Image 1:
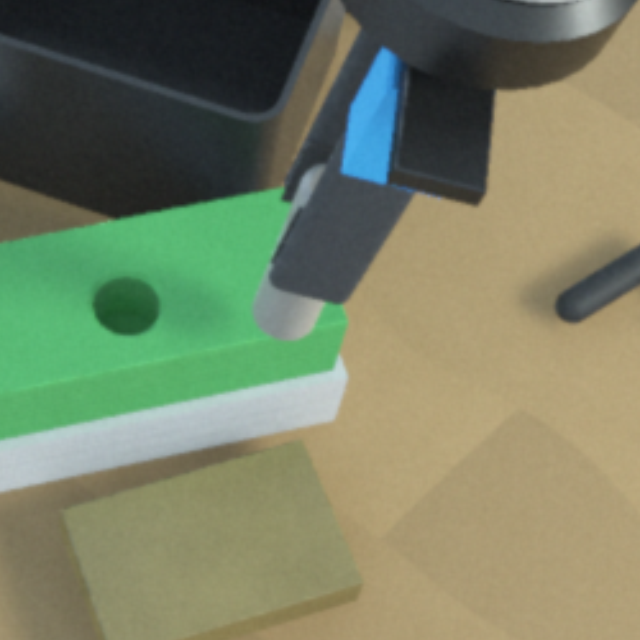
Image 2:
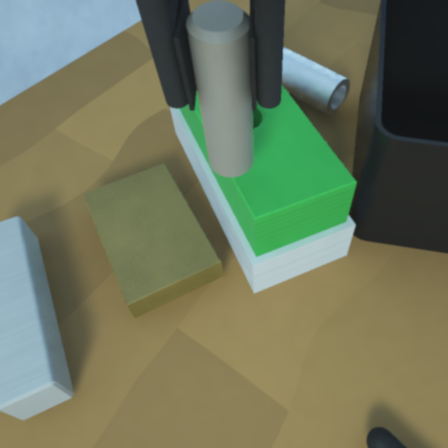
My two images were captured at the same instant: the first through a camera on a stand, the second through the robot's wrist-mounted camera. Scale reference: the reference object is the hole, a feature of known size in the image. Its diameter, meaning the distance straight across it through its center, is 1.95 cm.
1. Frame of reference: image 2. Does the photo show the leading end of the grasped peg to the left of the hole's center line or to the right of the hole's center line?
left

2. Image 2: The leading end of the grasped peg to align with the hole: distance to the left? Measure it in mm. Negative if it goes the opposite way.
-6.4

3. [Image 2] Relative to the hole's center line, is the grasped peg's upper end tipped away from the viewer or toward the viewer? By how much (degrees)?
5.5 deg toward

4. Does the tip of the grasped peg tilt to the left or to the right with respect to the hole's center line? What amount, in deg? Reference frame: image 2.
0.2 deg left

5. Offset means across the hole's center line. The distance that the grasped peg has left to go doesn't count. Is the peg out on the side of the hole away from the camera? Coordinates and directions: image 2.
No

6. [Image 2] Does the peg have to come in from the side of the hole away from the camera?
No
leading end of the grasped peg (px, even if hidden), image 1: [282, 315]
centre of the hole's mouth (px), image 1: [126, 303]
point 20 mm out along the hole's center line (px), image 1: [129, 266]
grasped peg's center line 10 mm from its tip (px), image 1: [290, 297]
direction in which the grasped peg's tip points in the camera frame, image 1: [-0.10, 0.48, 0.87]
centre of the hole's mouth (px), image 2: [242, 115]
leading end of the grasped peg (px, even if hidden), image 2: [231, 162]
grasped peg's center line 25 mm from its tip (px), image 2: [227, 117]
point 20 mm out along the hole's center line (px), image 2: [240, 79]
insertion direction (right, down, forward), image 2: [-0.01, 0.57, 0.82]
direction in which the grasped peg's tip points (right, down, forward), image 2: [-0.02, 0.49, 0.87]
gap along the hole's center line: 12.4 mm
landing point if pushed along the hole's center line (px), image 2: [233, 182]
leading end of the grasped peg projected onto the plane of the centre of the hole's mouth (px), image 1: [277, 337]
